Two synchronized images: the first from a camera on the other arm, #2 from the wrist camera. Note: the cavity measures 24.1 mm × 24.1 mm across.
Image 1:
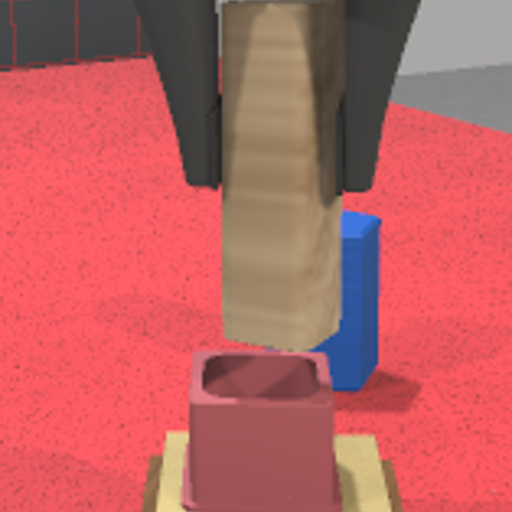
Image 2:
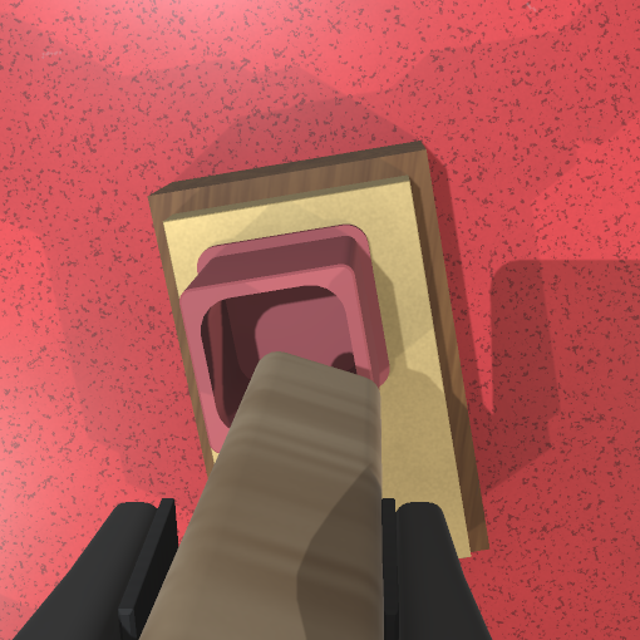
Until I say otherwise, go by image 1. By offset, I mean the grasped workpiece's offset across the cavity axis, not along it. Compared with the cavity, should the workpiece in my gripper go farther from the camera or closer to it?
It should go farther from the camera.
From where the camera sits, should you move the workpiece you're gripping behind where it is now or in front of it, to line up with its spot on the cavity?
Behind
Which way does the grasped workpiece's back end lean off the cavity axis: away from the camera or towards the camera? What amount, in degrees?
Away, 1.5 deg
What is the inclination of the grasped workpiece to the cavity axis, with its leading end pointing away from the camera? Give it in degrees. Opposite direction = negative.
-1.5
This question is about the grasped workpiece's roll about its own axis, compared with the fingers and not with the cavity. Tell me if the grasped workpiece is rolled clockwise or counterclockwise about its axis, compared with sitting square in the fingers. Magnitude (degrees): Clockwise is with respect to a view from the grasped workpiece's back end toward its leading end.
Clockwise, 17.8 deg
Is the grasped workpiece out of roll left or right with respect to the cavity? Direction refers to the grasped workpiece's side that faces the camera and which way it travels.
Left
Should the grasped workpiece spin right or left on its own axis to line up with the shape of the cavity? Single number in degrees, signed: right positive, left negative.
+27.4
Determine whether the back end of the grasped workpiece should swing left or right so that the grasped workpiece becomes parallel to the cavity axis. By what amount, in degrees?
Left, 0.1 deg
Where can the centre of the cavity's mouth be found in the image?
(260, 375)
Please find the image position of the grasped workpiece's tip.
(281, 332)
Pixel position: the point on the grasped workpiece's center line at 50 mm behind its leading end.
(282, 89)
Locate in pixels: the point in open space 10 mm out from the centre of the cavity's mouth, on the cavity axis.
(260, 330)
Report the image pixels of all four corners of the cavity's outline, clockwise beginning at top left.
(204, 353), (315, 355), (321, 399), (200, 397)
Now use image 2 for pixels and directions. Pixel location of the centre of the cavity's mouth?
(280, 361)
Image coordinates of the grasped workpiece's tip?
(306, 422)
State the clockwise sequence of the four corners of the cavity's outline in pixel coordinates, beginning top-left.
(194, 303), (340, 279), (364, 418), (222, 440)
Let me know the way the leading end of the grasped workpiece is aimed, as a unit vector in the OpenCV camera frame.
[0.00, -0.13, 0.99]
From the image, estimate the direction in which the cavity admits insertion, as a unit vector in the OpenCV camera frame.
[0.00, -0.15, 0.99]
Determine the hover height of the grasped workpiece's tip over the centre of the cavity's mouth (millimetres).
12 mm
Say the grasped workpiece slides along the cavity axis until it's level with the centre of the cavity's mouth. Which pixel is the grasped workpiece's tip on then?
(312, 391)
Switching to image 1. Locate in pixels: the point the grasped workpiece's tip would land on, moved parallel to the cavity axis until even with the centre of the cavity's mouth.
(281, 386)
